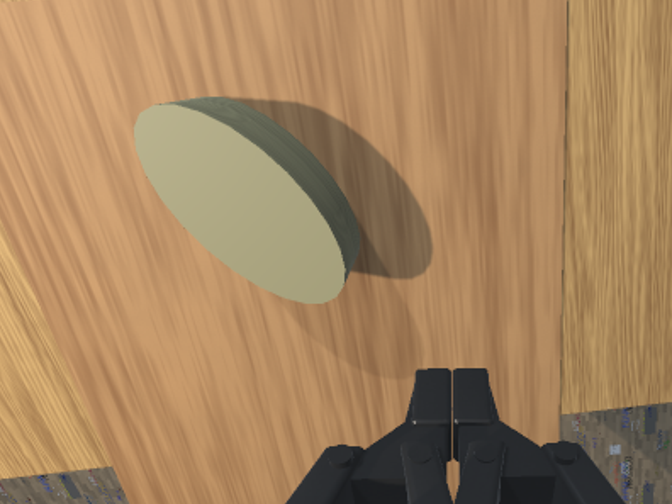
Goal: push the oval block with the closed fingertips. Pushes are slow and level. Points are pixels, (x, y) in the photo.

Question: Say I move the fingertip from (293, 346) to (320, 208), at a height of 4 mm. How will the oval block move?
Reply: It slides, and turns counterclockwise by about 30° (seen from above).
